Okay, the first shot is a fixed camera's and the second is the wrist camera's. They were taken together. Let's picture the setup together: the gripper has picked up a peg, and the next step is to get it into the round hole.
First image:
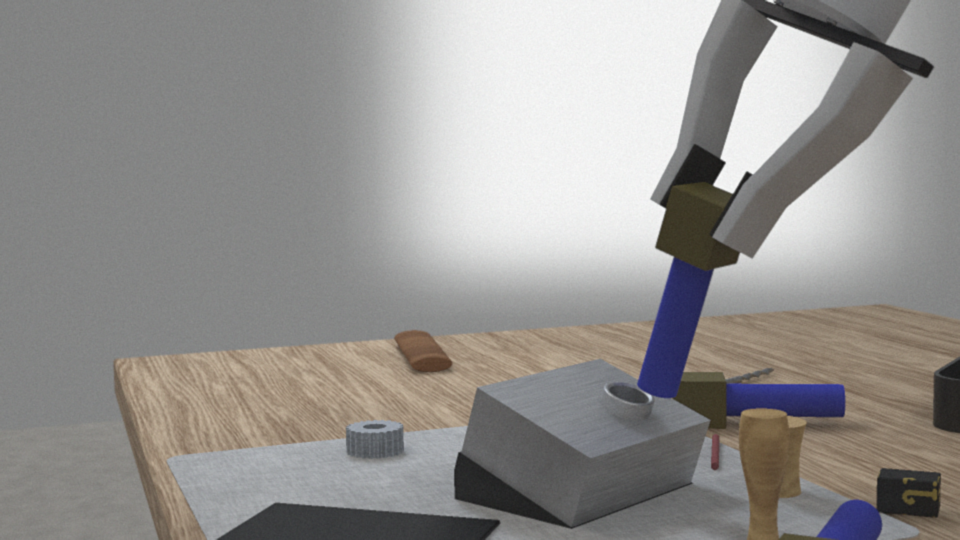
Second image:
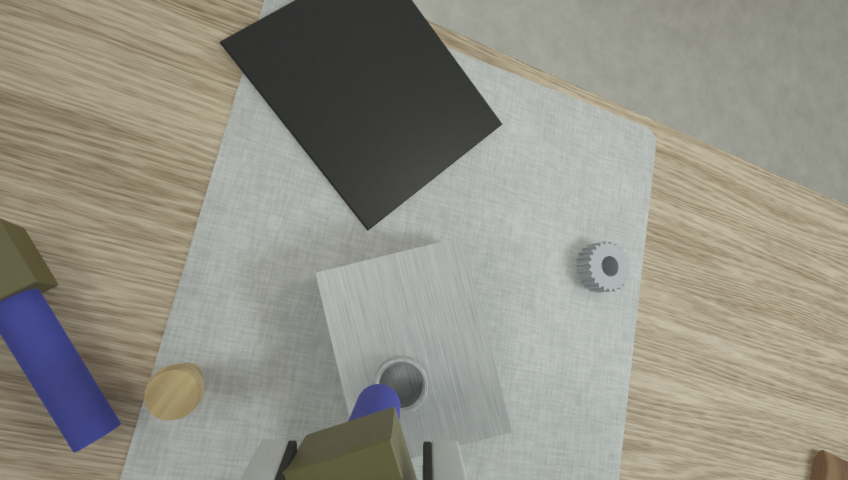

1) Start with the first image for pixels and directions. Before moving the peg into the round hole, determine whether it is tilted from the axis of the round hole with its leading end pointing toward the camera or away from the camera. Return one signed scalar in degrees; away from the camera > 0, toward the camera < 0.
0.0

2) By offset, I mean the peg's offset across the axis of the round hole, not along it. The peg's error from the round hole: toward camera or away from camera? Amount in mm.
Toward camera, 2 mm.
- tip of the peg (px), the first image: (656, 388)
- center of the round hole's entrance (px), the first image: (629, 392)
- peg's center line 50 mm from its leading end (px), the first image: (685, 293)
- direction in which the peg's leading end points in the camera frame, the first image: [-0.22, 0.92, 0.33]
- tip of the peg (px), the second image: (378, 406)
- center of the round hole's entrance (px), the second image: (400, 386)
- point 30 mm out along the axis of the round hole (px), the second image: (399, 403)
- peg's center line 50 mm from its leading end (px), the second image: (369, 444)
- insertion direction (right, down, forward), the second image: [-0.03, 0.06, 1.00]
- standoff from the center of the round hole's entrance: 0.007 m
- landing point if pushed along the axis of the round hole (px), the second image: (379, 402)
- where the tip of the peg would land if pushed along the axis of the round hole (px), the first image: (653, 401)
